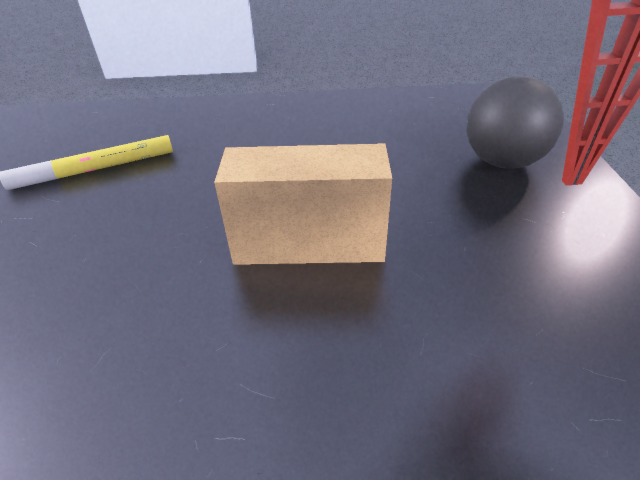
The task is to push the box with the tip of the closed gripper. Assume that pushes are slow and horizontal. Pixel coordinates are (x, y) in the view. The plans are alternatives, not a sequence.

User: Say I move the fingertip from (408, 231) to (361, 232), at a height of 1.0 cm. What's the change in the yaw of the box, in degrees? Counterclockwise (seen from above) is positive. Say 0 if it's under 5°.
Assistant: 0

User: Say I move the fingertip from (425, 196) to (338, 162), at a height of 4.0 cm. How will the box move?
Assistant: It slides, and turns counterclockwise by about 35° (seen from above).

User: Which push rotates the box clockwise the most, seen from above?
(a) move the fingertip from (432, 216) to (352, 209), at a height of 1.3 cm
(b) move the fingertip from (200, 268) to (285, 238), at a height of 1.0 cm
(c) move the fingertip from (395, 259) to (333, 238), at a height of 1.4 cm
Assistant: (b)
